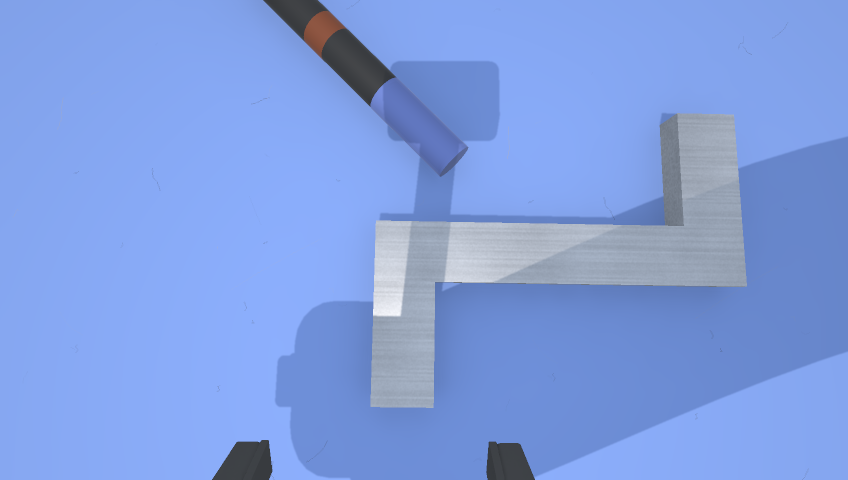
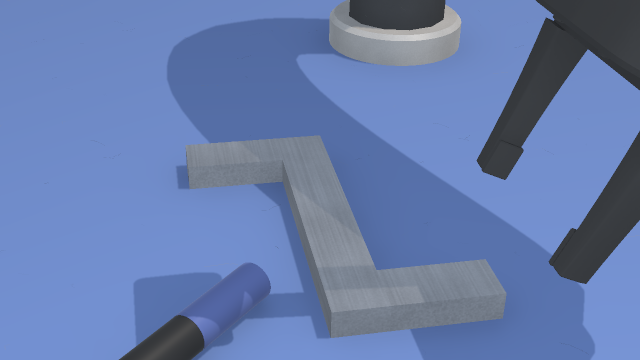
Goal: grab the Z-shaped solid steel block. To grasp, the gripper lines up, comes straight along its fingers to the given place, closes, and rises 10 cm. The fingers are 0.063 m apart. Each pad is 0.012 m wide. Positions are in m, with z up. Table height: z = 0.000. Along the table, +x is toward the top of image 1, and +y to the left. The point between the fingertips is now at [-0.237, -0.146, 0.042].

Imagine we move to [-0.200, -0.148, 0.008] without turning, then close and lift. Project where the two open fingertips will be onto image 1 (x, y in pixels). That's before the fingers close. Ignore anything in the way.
[310, 319] and [475, 321]

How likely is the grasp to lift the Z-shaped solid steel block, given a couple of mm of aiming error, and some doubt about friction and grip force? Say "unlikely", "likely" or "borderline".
borderline
